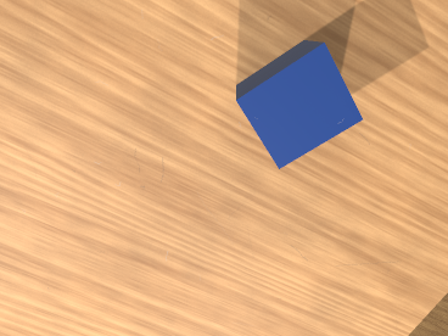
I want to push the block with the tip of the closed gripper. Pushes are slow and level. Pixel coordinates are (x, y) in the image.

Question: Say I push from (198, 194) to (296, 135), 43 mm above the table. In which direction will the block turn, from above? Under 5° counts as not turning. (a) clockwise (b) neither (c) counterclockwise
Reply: c
